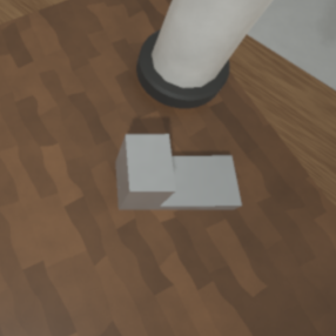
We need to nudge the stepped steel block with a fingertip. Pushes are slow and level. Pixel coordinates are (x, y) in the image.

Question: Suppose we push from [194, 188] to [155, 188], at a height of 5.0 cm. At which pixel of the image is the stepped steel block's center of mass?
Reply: [159, 177]

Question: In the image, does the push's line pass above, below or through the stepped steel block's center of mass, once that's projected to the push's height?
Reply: Below it

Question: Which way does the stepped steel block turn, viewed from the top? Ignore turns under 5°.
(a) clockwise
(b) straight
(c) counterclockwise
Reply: a
